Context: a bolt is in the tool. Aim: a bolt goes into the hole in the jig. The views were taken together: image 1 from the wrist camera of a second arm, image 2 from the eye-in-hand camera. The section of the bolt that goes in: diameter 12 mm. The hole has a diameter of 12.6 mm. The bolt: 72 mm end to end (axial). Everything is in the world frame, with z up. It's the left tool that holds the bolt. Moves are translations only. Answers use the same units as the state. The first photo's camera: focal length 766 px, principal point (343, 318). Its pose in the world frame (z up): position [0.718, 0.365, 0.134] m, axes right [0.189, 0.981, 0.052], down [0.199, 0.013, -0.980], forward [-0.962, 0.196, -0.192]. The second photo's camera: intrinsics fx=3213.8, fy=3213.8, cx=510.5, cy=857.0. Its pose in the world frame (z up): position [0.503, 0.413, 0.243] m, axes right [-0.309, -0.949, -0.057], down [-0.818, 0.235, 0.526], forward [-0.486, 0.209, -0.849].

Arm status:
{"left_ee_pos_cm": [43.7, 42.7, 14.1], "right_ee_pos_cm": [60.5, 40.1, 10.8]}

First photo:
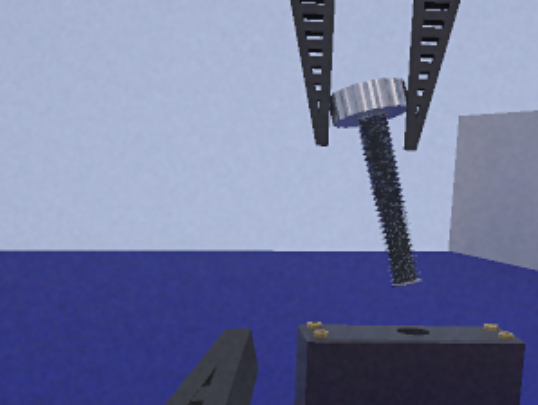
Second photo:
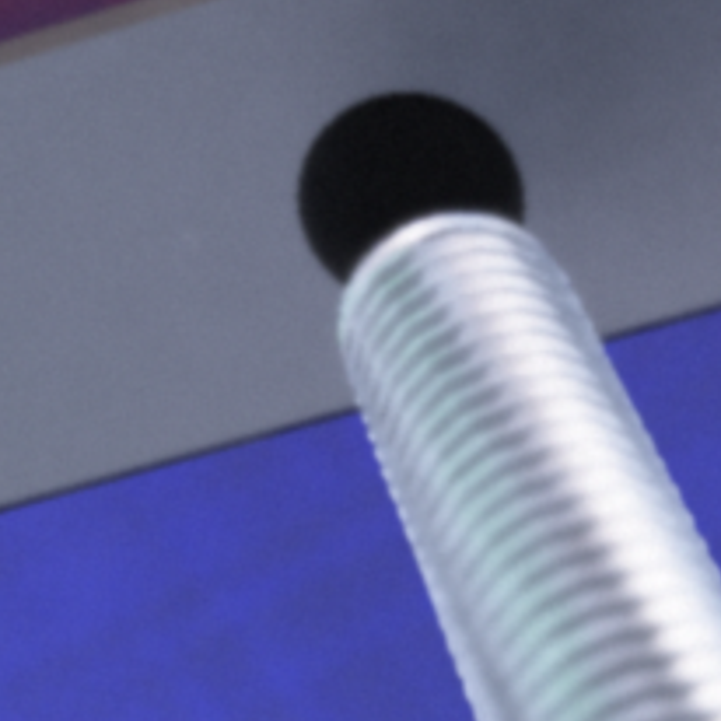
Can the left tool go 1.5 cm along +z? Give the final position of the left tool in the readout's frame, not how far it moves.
[43.7, 42.7, 15.6]
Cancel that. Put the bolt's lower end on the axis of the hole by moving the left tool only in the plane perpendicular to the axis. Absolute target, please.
[43.7, 43.1, 14.1]
